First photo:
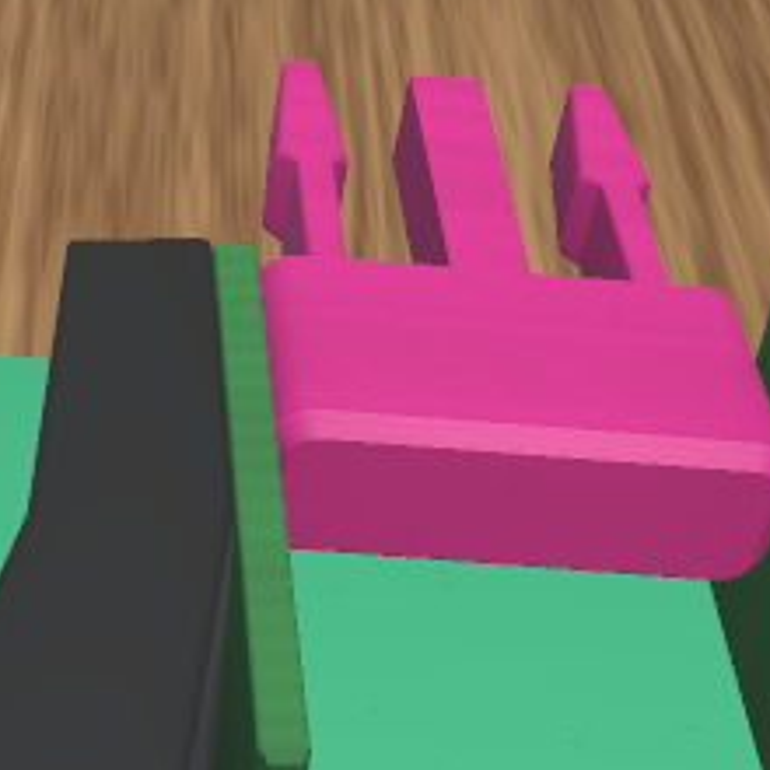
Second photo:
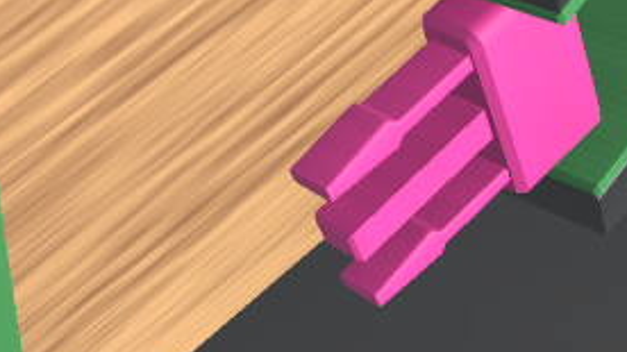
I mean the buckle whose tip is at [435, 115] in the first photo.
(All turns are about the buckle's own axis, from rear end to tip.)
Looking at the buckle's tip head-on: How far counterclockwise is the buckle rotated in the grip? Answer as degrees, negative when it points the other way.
5
